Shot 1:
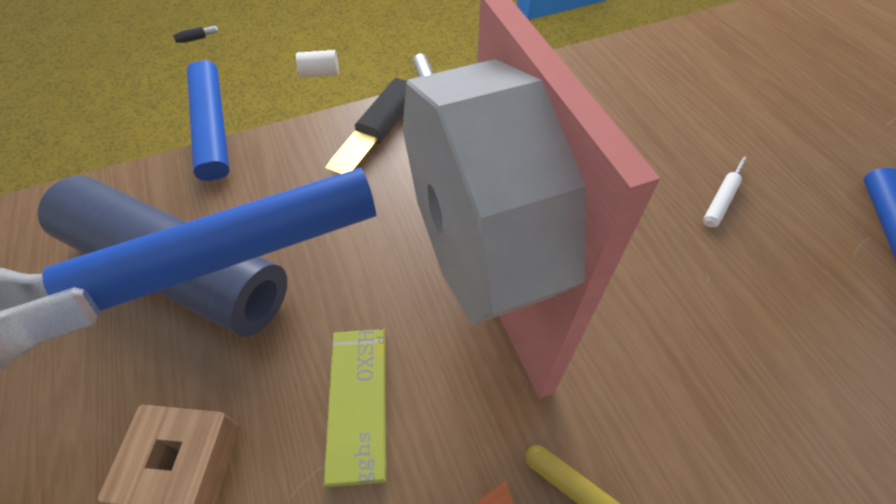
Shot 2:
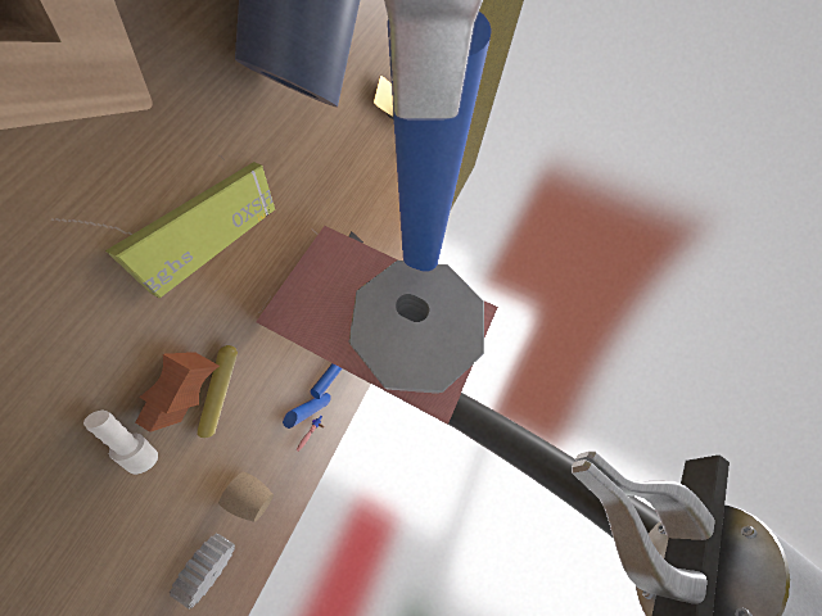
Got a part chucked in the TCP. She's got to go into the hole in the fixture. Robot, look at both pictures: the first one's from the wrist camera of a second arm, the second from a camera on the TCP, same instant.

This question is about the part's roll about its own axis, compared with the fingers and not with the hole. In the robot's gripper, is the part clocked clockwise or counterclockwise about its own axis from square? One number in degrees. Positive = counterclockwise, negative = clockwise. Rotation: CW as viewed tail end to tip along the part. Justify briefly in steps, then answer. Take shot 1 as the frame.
Across its tip, its midline runs from (363, 171) to (372, 211)
Square in the fingers, that would run from (360, 167) to (375, 216)
So it's rolled about 21° clockwise
Answer: -21
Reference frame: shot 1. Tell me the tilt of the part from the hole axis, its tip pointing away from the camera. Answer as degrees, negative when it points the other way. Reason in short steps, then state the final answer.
If it were straight, the part would be seen about 86° from end-on
It's seen about 83° from end-on
Its tail end leans 86 - 83 = 3° toward the camera, so its tip points away from the camera
Answer: 3
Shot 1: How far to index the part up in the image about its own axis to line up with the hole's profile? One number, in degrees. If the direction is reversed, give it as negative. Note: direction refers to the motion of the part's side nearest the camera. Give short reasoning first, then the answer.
Across its tip, its midline runs from (363, 171) to (372, 211)
Matched to the hole, that would run from (364, 173) to (371, 209)
So it's rolled about 6° up in the image
Answer: -6
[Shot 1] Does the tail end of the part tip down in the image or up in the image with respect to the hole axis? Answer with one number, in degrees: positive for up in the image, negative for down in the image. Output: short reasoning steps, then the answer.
Tip at (368, 192)
50 mm back along its center line: (240, 234)
If it were straight, that would be at (239, 228)
The difference has a component of 6.4 px down in the image
At about 2.72 px/mm, that's 6.4 / 2.72 = 2.4 mm
Its tail end leans asin(2.4 / 50) = 3° that way, so its tip points up in the image
Answer: -3
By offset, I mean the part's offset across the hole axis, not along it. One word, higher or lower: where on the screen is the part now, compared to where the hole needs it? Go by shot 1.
higher
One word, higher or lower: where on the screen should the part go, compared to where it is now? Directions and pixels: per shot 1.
lower
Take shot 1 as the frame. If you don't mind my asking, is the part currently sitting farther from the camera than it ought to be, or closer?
farther
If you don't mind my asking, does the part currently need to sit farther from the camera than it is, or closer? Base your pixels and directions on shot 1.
closer
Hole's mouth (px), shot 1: (435, 210)
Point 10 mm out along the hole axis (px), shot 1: (409, 218)
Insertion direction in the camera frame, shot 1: [0.93, -0.30, 0.20]
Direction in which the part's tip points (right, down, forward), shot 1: [0.91, -0.34, 0.23]
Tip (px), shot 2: (420, 257)
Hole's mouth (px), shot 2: (412, 307)
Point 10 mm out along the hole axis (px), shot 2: (413, 302)
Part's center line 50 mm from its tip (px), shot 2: (424, 205)
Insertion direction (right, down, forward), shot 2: [-0.02, 0.31, 0.95]
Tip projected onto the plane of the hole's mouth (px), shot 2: (419, 272)
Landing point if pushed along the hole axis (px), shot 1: (415, 179)
